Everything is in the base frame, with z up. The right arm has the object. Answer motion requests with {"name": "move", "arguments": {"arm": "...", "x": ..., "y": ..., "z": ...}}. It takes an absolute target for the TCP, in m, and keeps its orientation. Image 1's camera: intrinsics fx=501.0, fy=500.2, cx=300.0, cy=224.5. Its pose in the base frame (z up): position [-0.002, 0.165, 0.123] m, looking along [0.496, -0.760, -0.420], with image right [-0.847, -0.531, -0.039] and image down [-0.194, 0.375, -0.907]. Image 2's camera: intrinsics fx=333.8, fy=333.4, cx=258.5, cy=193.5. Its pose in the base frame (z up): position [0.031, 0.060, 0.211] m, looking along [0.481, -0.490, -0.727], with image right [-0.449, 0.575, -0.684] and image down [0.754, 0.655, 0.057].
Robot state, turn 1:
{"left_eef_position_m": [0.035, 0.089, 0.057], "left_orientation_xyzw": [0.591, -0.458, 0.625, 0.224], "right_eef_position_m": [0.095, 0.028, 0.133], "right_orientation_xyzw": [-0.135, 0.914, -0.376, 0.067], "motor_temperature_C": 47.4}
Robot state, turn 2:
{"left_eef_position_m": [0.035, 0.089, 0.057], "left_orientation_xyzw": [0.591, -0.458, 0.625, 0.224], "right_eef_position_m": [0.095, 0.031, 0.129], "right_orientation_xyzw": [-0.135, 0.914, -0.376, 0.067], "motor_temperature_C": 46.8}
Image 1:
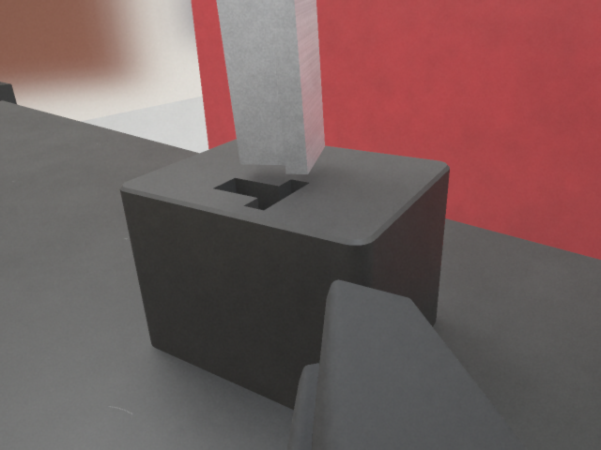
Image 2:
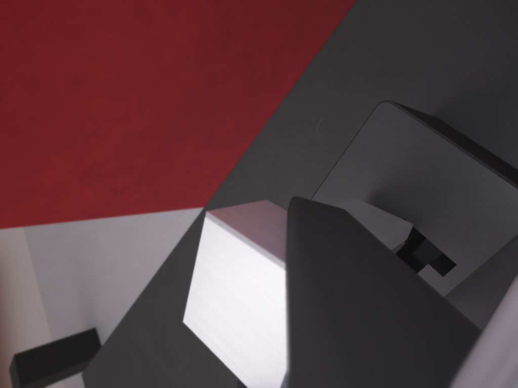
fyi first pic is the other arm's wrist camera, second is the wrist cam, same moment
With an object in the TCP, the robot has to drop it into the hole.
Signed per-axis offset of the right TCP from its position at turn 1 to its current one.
[0.000, 0.003, -0.004]
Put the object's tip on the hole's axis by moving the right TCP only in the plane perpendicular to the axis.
{"name": "move", "arguments": {"arm": "right", "x": 0.094, "y": 0.047, "z": 0.129}}
